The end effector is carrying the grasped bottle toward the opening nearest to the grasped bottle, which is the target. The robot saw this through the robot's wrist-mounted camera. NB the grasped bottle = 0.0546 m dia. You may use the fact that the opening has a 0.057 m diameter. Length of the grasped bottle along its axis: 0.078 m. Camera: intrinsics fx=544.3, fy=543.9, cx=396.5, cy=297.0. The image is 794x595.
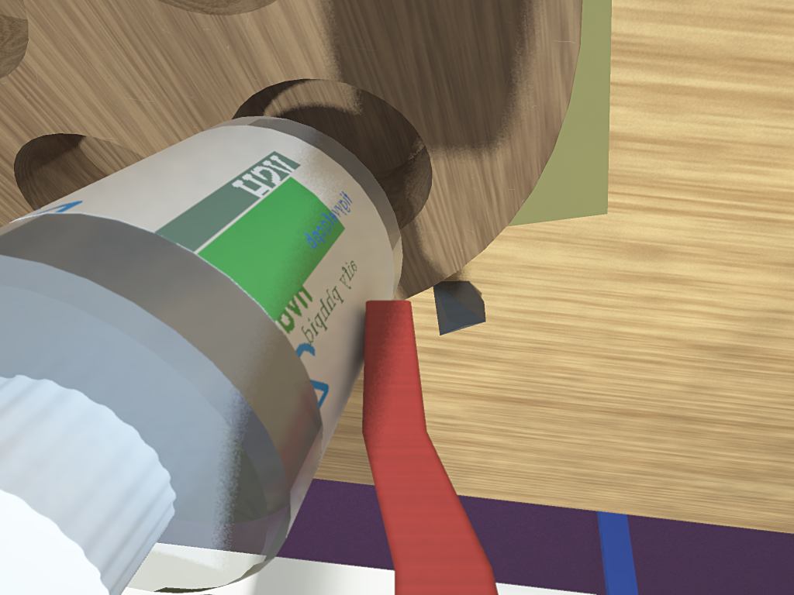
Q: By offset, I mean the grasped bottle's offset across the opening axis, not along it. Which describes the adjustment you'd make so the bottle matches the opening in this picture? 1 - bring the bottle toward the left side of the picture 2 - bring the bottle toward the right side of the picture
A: 2
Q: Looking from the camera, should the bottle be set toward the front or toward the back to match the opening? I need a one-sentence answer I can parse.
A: It should be set toward the back.
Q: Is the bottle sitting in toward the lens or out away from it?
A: in
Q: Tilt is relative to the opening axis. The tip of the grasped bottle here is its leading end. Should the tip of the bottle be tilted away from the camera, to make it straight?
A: No
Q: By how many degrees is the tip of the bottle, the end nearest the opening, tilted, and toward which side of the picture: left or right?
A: 13.9° to the right
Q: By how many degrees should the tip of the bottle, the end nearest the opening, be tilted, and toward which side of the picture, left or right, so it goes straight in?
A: 13.9° to the left
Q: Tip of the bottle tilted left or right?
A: Right
